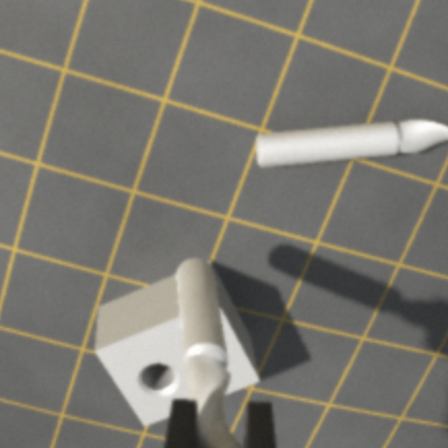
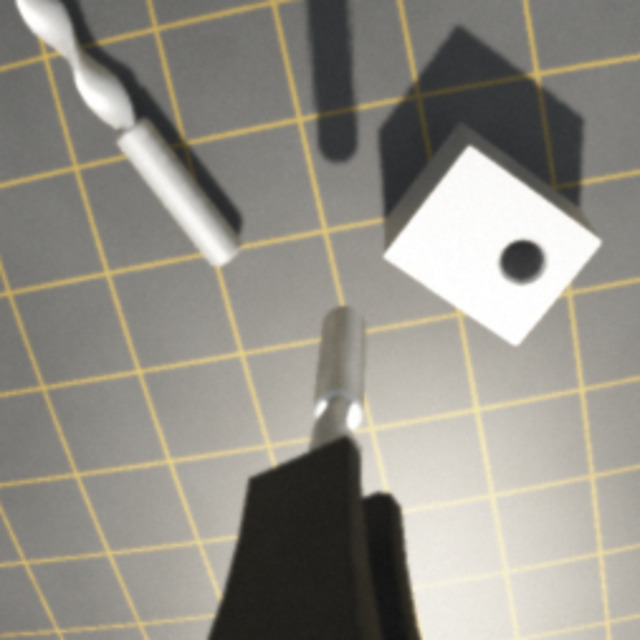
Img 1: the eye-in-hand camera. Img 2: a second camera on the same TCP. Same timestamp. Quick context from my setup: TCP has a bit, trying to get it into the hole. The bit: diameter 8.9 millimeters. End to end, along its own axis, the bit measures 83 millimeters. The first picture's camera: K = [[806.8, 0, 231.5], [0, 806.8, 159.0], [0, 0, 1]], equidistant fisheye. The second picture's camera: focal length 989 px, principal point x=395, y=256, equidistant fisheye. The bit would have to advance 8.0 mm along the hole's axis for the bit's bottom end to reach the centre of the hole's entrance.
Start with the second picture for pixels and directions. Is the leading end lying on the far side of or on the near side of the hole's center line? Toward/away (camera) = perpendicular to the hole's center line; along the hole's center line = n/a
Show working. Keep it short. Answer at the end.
The second picture: leading end at x=344, y=324, hole at x=522, y=261
The first picture: leading end at x=195, y=272, hole at x=158, y=379
Let g be the gap along the axis, d the offset away from the second picture's camera, and s the offset to the right in the second picture
s ≈ -38.8 mm
In the second picture it looks -1.2 mm out along the axis: 0.39 g + 0.9 d + 0.22 s = -1.2
In the first picture it looks -25.3 mm out along the axis: 0.6 g - 0.29 d + 0.74 s = -25.3
Solving: g = 8.0 mm, d = 4.7 mm
Final answer: Far side

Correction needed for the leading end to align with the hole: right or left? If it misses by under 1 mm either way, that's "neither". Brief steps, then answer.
Leading end at x=344, y=324, hole at x=522, y=261
Gap along the axis ≈ 8.0 mm
Pushed straight in, it lands at x=345, y=308
Its miss has a component of 183.1 px left
Scale that way ≈ 4.72 px/mm
Offset = 183.1 / 4.72 = 38.8 mm
Final answer: Right
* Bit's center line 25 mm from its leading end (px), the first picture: x=202, y=330
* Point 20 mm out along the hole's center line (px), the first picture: x=160, y=426
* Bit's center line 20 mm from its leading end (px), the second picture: x=341, y=368
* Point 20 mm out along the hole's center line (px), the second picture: x=537, y=299
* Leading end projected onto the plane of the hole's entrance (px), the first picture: x=193, y=256

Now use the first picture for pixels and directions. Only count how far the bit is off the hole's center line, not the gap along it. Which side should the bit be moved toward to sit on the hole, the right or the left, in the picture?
left
